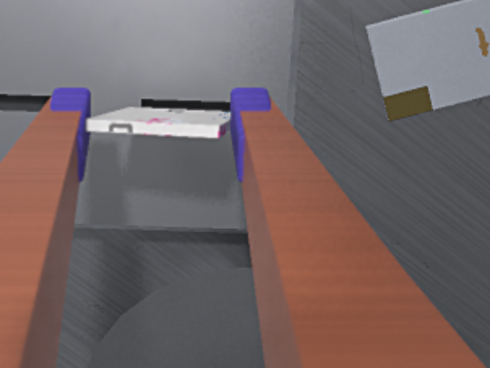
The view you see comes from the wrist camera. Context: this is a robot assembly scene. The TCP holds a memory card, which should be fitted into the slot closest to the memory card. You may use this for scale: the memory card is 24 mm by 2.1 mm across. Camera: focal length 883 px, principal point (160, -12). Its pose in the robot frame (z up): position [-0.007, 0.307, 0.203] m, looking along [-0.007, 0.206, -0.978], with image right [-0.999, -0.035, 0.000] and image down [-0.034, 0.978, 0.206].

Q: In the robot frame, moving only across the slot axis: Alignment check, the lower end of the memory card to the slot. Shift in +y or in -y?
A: +y
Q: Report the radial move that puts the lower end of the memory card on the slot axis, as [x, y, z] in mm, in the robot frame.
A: [-3.4, 2.7, 0.0]
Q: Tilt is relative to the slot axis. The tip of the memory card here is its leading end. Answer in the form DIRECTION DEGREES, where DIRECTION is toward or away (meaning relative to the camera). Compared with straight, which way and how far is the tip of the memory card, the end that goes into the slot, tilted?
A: away 17
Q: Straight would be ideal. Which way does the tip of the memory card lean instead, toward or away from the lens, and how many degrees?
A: Away from the lens, 17°
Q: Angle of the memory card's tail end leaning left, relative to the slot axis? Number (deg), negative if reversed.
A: 11
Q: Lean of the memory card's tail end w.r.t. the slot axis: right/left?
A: Left
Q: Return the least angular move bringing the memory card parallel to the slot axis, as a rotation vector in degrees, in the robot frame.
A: [-15, -13, 0]
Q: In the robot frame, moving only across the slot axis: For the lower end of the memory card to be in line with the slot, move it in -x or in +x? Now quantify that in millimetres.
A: -x, 3 mm
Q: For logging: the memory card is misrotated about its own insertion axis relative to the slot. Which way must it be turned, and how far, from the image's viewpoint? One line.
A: clockwise 2 degrees
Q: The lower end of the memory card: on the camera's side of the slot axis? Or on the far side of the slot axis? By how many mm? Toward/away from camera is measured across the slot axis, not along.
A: Camera's side, 3 mm
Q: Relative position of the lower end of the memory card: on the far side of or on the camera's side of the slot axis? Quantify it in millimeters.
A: Camera's side, 3 mm
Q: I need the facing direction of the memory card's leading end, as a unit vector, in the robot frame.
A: [-0.22, 0.25, -0.94]
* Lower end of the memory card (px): (184, 114)
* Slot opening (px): (198, 109)
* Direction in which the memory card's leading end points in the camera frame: [0.21, 0.06, 0.97]
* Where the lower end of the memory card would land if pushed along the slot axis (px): (183, 97)
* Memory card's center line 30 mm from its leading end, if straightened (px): (189, 173)
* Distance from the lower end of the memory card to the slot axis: 4 mm
